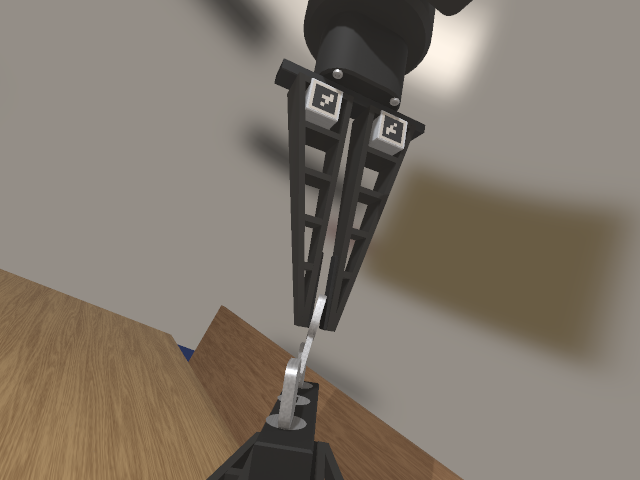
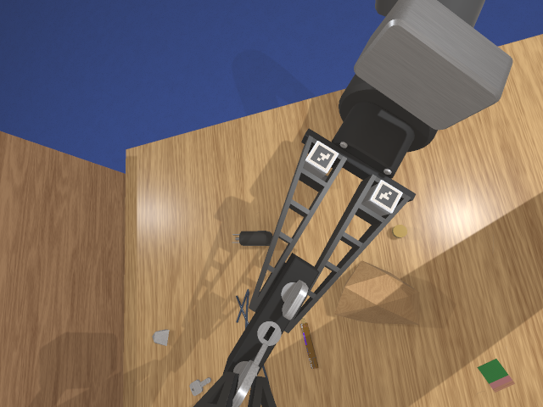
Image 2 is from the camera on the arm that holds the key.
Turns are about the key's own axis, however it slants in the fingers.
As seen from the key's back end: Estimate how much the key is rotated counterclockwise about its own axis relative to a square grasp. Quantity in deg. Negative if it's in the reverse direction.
-20
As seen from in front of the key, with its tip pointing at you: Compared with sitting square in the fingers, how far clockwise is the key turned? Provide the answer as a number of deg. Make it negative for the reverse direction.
-20
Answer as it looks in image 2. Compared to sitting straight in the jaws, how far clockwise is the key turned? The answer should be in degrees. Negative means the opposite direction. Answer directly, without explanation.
20
